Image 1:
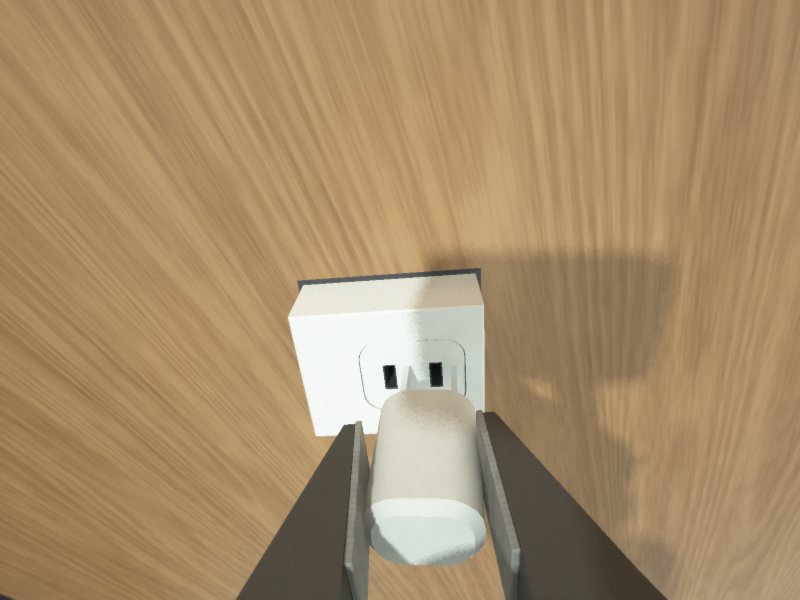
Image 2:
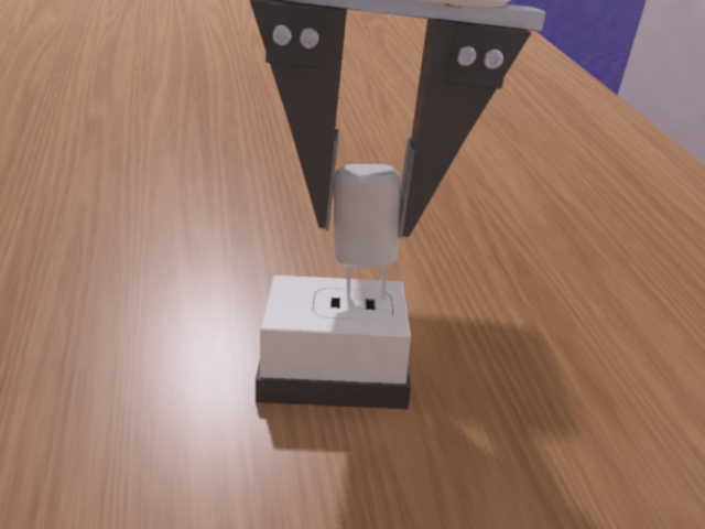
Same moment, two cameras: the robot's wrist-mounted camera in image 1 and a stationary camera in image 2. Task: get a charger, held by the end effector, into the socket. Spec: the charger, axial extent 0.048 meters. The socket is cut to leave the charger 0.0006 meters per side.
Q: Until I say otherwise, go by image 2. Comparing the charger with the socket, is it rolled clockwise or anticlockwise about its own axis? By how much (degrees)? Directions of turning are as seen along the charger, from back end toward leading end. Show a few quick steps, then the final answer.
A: Across its leading end, its midline runs from [346, 297] to [385, 297]
Matched to the socket, that would run from [346, 297] to [385, 297]
So it's rolled about 0°
So: 0 degrees

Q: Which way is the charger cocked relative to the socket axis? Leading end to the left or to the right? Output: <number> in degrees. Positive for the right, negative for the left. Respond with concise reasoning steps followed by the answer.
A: Leading end at [366, 297]
30 mm back along its center line: [366, 220]
If it were straight, that would be at [371, 220]
The difference has a component of 5.0 px to the left
At about 2.88 px/mm, that's 5.0 / 2.88 = 1.7 mm
Its back end leans asin(1.7 / 30) = 3° that way, so its leading end points to the right
So: 3

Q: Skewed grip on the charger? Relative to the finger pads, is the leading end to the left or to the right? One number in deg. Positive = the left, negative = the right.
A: -7

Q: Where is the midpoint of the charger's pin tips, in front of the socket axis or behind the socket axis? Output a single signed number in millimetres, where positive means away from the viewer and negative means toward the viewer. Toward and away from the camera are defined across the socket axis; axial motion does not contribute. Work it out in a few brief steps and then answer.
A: Image 2: leading end at [366, 297], socket at [352, 303]
Image 1: leading end at [430, 374], socket at [413, 376]
Let g be the gap along the axis, d the offset away from image 2's camera, and s the offset to the right in image 2
s ≈ 4.7 mm
In image 2 it looks 2.5 mm out along the axis: 0.88 g + 0.47 d - 0.01 s = 2.5
In image 1 it looks -0.4 mm out along the axis: 0.61 g - 0.79 d - 0.04 s = -0.4
Solving: g = 1.9 mm, d = 1.8 mm
So: 1.8
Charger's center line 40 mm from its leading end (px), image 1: [424, 501]
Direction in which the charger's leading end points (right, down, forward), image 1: [0.09, -0.47, 0.88]
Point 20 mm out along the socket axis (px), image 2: [355, 253]
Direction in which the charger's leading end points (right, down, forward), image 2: [0.01, 0.91, 0.42]
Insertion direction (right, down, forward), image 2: [-0.05, 0.91, 0.42]
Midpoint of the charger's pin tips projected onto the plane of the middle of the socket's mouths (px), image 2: [365, 302]
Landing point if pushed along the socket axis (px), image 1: [430, 370]

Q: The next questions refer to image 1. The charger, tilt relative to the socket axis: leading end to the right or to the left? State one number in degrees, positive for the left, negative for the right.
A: -3

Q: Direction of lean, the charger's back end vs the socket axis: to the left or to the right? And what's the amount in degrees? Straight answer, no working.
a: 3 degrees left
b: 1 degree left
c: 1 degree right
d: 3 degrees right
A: a
